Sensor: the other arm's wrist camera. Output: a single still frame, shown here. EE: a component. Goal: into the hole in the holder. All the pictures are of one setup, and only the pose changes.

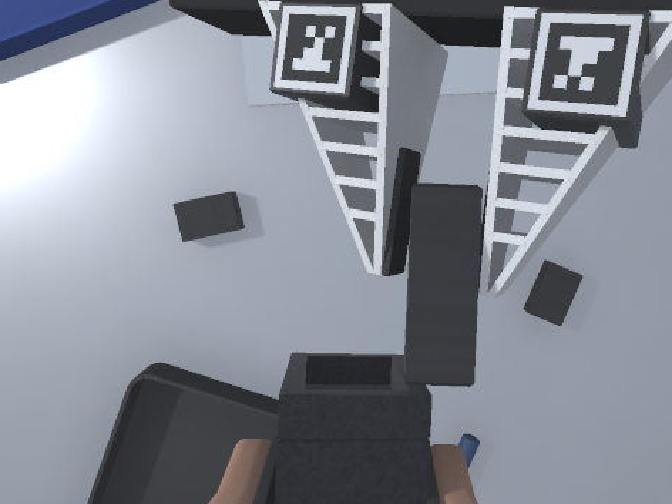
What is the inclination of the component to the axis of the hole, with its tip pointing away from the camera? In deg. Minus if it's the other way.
0
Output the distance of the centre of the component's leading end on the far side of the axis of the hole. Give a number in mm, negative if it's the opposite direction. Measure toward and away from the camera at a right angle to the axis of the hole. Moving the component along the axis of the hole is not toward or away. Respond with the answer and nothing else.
-5.2
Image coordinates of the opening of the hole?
(352, 371)
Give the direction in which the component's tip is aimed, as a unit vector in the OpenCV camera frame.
[-0.04, 1.00, 0.00]

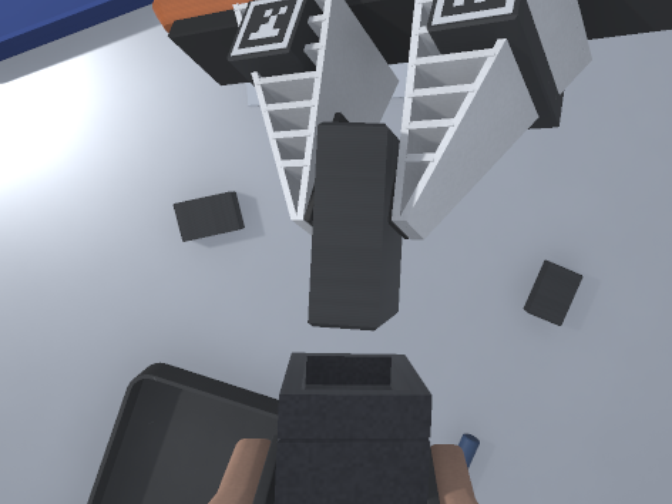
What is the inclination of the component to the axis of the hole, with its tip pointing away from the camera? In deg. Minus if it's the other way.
0
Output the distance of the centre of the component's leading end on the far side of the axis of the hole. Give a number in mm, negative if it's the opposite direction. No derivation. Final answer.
-7.3
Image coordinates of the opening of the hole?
(352, 371)
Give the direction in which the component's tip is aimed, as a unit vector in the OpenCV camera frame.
[-0.05, 1.00, 0.00]

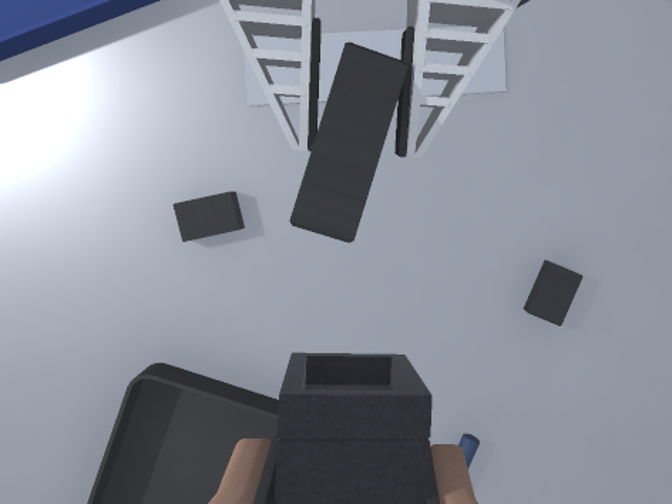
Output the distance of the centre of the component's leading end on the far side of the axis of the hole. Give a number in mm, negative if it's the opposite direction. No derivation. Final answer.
1.2
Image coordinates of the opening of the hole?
(352, 371)
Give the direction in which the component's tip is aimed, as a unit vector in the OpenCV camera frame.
[-0.29, 0.96, -0.03]
